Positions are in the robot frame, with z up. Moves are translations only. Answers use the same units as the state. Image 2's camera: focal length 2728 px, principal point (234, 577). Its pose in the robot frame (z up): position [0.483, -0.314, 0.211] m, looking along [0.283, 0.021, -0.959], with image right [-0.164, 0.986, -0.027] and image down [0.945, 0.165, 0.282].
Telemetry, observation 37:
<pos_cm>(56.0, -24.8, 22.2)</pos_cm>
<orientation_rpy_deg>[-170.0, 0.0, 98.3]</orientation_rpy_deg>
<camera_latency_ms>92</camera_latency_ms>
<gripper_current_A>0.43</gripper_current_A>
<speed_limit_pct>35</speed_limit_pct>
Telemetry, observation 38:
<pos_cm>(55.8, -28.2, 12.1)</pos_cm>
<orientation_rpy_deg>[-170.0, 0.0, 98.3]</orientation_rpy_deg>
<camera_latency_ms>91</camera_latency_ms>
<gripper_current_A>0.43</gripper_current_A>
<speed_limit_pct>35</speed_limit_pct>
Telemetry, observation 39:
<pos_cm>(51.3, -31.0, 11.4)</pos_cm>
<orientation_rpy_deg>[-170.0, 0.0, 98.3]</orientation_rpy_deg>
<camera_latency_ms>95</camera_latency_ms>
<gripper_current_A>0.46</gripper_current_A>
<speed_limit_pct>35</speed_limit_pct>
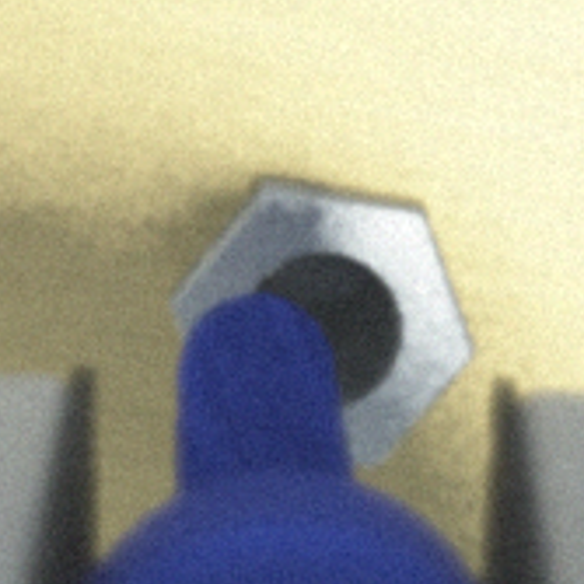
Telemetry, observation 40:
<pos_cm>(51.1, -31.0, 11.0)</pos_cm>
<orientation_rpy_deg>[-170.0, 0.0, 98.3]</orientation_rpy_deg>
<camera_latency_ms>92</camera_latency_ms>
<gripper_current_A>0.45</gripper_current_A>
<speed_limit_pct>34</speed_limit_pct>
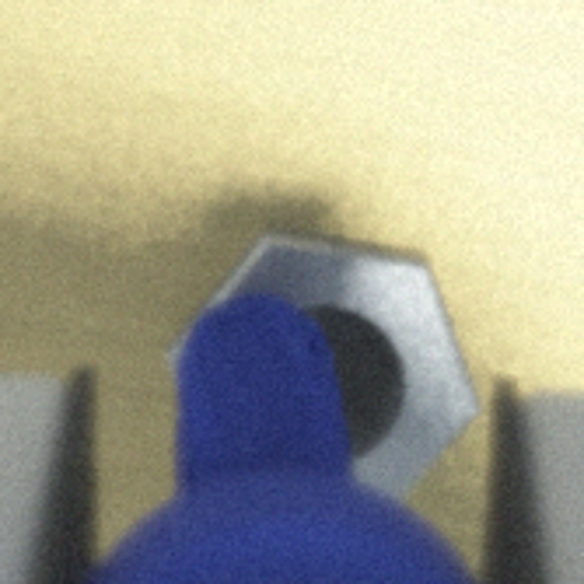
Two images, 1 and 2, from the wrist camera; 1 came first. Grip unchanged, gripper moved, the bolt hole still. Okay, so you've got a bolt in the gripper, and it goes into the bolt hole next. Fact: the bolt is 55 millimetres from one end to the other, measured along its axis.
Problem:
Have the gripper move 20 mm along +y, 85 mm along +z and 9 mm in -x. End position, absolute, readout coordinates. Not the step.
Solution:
(50.2, -29.0, 19.5)
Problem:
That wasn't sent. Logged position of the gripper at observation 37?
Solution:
(56.0, -24.8, 22.2)
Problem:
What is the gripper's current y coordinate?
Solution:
-31.0
